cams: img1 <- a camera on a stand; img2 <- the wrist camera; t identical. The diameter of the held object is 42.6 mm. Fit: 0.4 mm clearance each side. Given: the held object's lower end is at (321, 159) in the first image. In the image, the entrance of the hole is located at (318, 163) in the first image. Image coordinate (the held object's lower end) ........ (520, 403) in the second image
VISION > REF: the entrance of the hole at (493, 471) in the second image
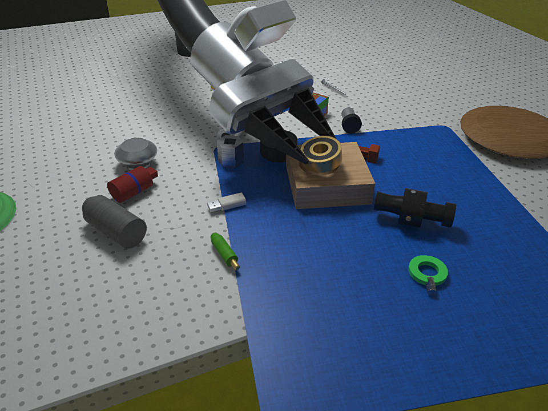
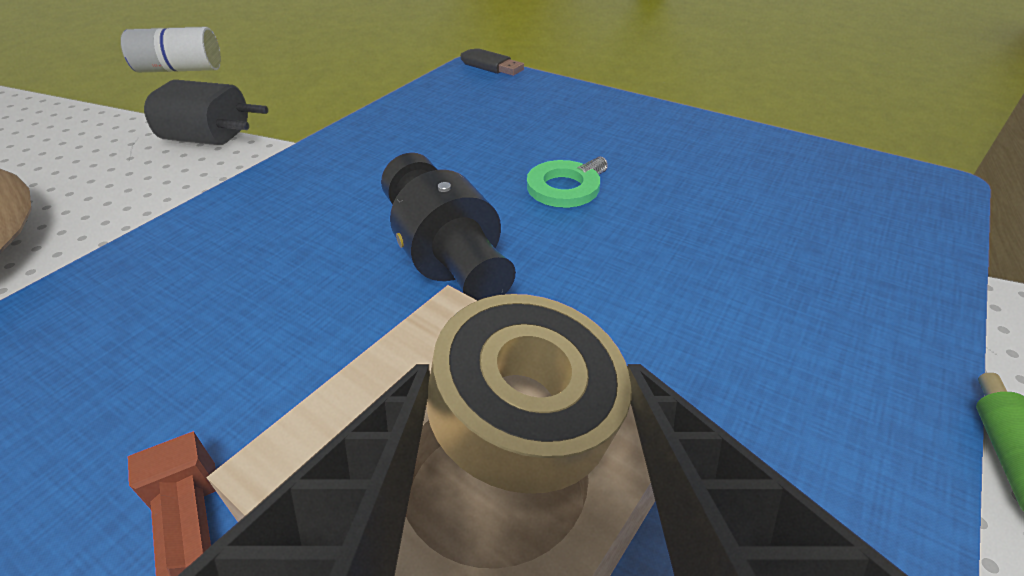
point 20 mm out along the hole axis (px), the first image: (319, 148)
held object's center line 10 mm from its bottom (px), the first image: (321, 151)
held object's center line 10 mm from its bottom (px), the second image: (530, 377)
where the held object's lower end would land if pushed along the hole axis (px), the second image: (520, 437)
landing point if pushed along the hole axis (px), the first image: (321, 169)

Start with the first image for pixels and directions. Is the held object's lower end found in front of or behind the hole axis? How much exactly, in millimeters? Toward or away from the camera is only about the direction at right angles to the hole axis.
in front, 11 mm

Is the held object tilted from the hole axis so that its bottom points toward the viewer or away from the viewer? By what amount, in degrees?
away, 8 deg

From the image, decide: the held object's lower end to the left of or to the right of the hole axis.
right

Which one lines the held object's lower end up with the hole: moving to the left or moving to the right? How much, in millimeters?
left, 3 mm

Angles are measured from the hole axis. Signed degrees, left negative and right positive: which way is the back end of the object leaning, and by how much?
-9°

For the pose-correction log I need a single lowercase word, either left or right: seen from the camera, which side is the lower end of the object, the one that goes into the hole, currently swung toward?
right
